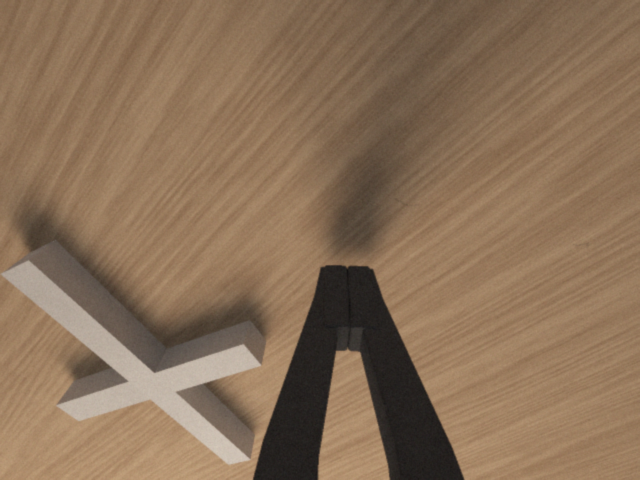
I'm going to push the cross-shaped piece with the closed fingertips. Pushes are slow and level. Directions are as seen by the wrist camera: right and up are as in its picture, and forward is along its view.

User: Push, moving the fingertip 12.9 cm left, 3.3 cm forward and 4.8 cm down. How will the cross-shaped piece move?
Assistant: It slides, and turns counterclockwise by about 30° (seen from above).
